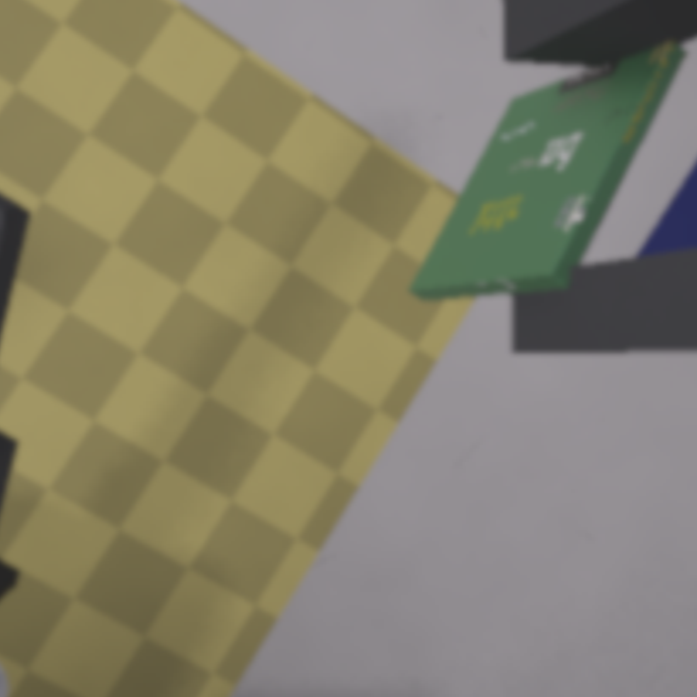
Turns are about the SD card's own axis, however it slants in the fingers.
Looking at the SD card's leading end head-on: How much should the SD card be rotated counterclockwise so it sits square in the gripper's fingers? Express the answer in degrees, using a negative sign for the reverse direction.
-31
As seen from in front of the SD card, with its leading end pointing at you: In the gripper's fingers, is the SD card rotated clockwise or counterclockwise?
Counterclockwise
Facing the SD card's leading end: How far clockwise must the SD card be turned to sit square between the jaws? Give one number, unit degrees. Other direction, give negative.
31
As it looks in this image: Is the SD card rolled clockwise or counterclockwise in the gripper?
Clockwise
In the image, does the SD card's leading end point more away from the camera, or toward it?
Away
